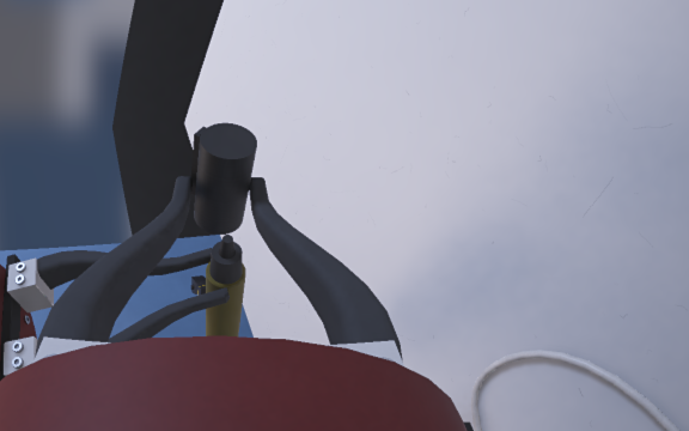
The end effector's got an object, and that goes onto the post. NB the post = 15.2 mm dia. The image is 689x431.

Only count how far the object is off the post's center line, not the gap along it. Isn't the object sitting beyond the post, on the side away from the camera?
No

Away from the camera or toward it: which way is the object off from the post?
toward

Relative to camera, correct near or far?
Far

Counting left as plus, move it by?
-4.1 mm

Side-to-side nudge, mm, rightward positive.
4.1 mm

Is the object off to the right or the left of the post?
It's off to the left.

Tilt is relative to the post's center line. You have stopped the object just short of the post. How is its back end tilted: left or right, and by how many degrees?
Right, 4°

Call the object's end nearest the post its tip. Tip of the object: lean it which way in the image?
Right

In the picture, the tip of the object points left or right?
left
